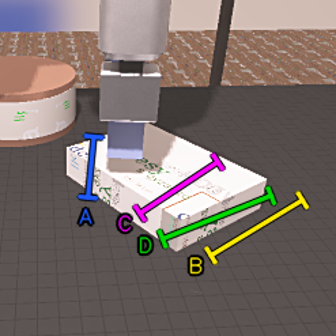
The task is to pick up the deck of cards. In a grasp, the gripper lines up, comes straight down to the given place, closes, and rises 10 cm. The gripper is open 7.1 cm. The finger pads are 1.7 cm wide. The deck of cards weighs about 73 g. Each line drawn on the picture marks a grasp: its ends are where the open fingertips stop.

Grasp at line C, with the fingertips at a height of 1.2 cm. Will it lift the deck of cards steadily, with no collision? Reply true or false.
true
